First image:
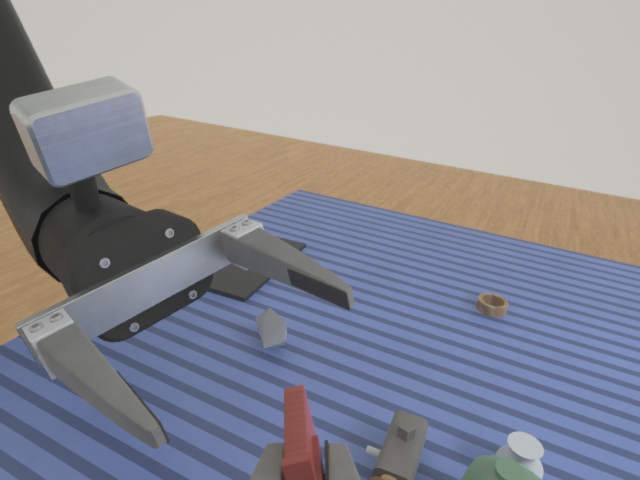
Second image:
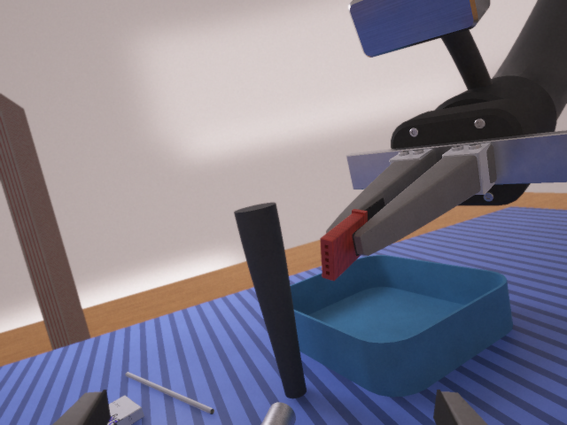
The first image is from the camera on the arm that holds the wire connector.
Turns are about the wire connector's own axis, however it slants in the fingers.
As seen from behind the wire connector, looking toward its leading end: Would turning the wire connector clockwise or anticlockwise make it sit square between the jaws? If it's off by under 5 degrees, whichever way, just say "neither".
clockwise
